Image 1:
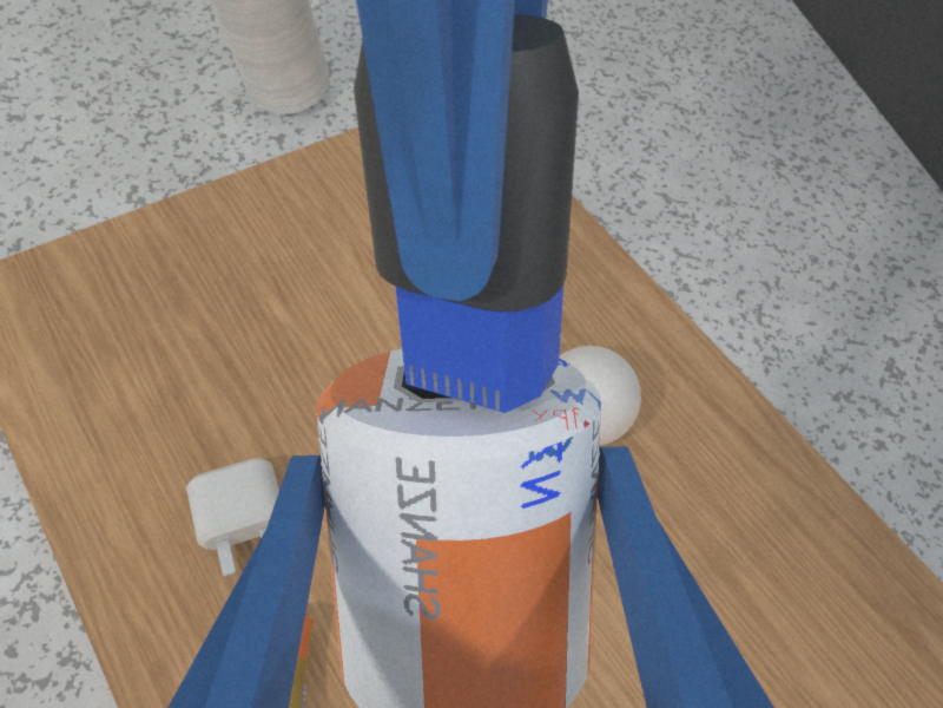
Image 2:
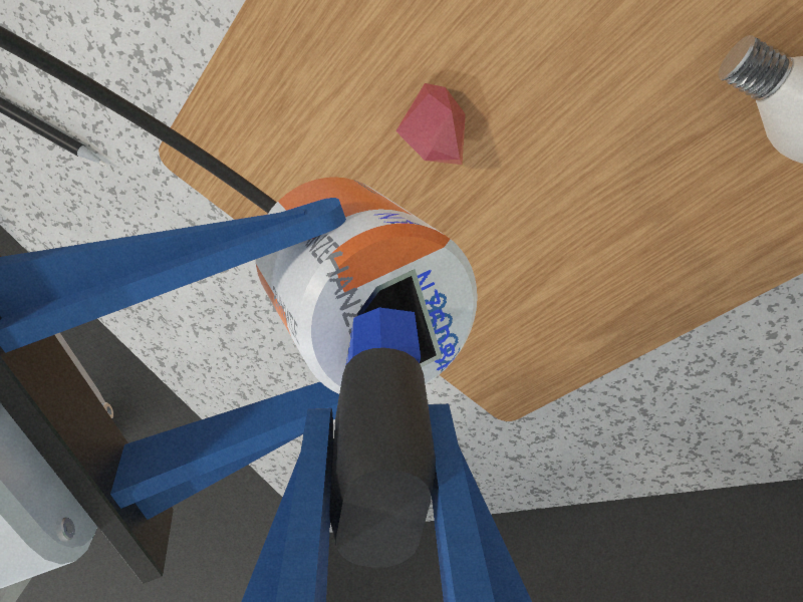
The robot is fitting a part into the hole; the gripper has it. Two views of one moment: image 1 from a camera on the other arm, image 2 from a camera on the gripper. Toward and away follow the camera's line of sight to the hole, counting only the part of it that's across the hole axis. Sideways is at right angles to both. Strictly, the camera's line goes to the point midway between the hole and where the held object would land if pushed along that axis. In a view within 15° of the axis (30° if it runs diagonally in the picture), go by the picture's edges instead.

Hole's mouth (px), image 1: [474, 381]
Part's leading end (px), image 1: [473, 372]
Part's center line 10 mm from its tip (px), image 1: [471, 315]
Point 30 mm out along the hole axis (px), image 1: [470, 178]
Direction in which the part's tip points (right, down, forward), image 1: [0.02, 0.77, 0.64]
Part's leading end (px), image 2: [377, 350]
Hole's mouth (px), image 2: [399, 329]
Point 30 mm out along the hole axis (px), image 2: [463, 397]
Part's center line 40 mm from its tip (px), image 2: [381, 491]
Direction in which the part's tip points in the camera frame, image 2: [-0.05, -0.48, 0.87]
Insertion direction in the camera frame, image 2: [-0.39, -0.37, 0.84]
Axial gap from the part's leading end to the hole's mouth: 4.1 mm
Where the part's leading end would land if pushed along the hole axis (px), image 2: [370, 342]
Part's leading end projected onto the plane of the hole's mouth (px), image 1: [473, 399]
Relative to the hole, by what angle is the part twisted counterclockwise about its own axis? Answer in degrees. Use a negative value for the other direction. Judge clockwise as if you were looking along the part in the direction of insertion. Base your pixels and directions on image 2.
-26
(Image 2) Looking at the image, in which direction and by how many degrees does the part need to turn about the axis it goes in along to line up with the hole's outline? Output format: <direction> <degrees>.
counterclockwise 26
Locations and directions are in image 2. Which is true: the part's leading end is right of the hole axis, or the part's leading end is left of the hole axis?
Left
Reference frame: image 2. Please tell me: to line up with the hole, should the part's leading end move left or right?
Right
